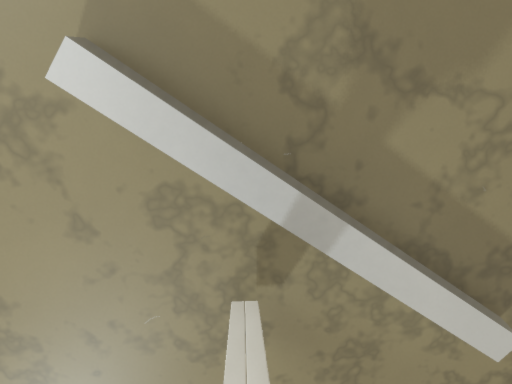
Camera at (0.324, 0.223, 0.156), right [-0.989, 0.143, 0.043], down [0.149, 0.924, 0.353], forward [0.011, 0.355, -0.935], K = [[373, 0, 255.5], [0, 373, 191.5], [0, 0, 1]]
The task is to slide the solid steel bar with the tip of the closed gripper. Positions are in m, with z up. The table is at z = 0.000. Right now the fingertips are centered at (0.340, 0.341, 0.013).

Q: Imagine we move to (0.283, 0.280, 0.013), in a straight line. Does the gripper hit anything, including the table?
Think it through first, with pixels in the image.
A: Path of the gripper's tip: (245, 321) to (359, 182)
Height above the table: 0.013 m to 0.013 m
After 0.039 m, a finger hits the solid steel bar at (310, 243).
Answer: Yes.
